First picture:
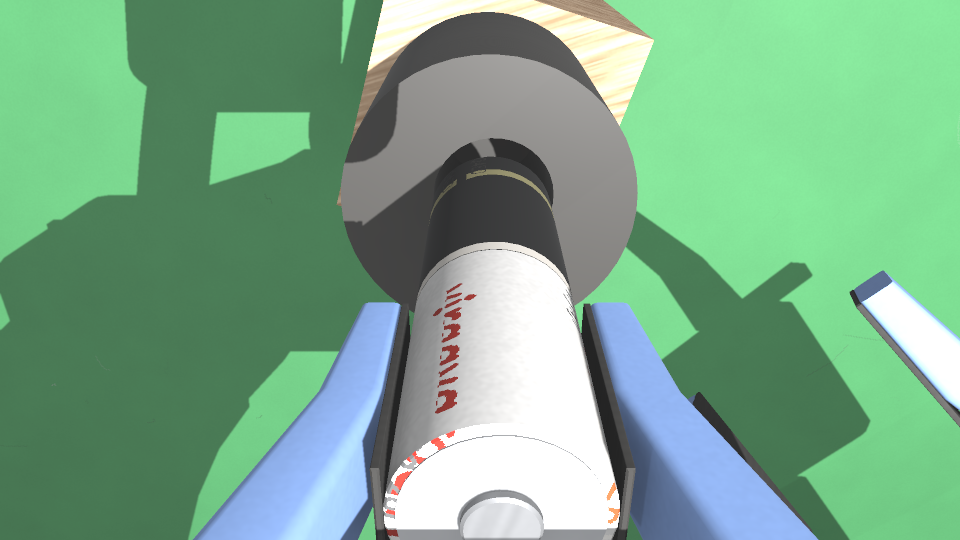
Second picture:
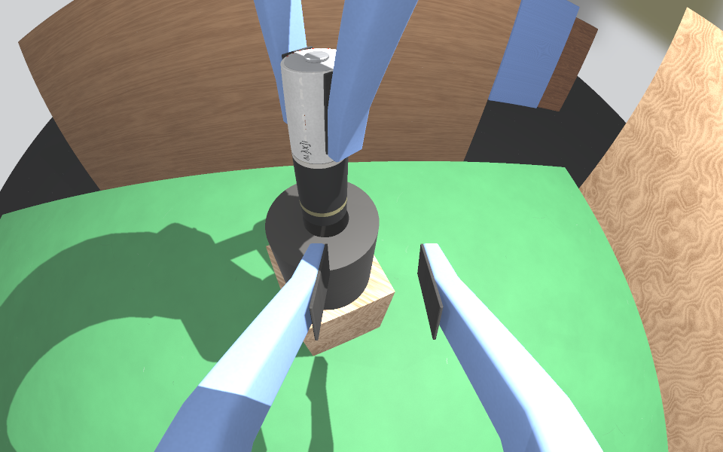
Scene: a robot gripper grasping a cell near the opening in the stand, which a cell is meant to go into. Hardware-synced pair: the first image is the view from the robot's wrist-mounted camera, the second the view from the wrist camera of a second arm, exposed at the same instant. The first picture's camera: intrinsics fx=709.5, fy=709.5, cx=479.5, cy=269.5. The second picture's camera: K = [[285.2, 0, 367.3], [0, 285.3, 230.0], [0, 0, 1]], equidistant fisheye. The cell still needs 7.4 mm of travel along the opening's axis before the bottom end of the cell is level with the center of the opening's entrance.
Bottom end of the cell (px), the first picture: (491, 213)
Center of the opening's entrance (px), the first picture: (493, 196)
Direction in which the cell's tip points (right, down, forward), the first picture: [0.00, -0.46, 0.89]
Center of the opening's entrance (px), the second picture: (325, 217)
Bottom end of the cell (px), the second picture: (324, 207)
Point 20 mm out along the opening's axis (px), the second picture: (323, 189)
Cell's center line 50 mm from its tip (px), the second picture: (318, 113)
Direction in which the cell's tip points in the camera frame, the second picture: [-0.07, 0.56, 0.82]
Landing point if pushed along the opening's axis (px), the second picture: (324, 217)
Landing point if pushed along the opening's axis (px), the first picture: (490, 197)

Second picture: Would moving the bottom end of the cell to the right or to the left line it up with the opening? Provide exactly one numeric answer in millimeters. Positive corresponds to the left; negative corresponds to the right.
0
